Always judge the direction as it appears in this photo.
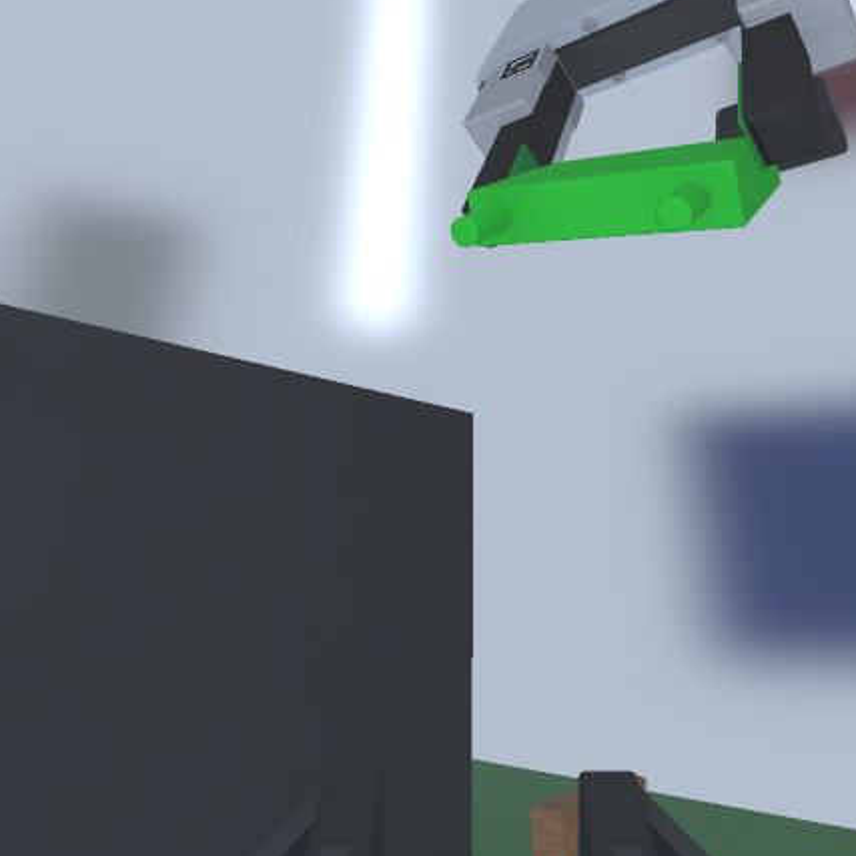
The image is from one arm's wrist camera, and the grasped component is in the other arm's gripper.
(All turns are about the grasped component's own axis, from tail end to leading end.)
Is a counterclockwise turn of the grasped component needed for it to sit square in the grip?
Yes
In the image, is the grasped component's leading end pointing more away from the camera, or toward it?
Toward
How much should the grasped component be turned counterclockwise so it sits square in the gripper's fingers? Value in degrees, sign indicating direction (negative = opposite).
10
